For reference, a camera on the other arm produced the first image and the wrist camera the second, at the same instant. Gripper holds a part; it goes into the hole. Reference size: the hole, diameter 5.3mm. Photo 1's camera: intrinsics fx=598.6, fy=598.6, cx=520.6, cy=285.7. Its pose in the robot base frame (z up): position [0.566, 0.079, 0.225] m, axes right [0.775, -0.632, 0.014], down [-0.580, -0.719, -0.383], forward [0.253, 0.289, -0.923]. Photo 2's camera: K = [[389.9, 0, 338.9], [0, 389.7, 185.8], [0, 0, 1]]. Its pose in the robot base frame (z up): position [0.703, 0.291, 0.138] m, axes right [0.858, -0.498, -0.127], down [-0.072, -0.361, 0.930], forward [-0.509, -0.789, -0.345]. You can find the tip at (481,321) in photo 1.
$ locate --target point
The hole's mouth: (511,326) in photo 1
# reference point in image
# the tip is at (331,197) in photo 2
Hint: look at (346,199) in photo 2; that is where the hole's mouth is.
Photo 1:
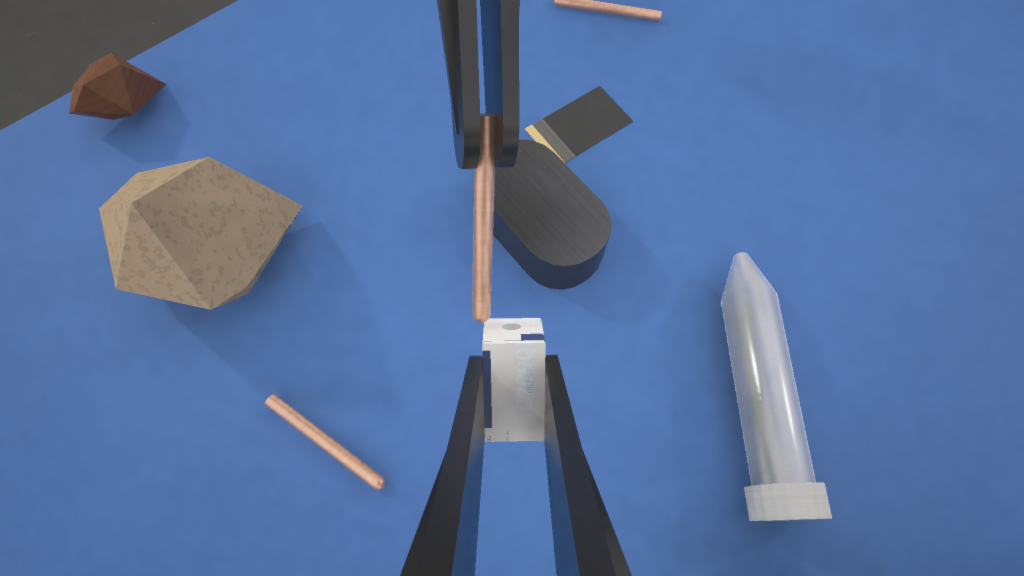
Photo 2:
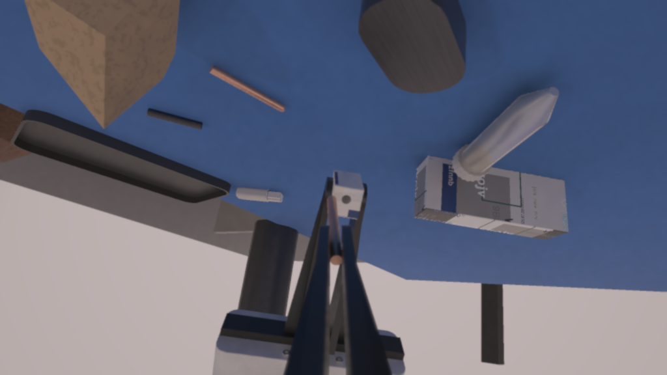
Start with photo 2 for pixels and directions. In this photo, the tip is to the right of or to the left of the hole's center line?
left

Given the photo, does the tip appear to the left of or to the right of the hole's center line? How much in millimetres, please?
left, 8 mm

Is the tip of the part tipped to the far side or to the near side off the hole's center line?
near side

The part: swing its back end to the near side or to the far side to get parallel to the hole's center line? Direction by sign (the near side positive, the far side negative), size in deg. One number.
+7

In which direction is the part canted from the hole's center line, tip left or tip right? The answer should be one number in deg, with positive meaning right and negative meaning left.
-1
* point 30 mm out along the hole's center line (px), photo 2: (349,223)

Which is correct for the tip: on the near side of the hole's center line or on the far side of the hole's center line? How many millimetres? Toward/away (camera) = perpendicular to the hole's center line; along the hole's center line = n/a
near side, 2 mm

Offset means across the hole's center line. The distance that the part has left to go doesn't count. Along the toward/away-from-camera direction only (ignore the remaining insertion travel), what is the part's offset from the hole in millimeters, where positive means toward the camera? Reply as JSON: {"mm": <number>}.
{"mm": 2}
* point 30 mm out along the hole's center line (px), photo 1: (510,217)
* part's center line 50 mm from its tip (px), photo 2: (336,254)
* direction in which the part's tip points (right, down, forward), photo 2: [-0.06, -0.45, 0.89]
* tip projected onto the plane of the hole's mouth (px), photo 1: (481,326)
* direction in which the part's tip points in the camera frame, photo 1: [-0.05, 0.92, 0.40]
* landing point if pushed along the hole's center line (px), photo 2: (331,196)
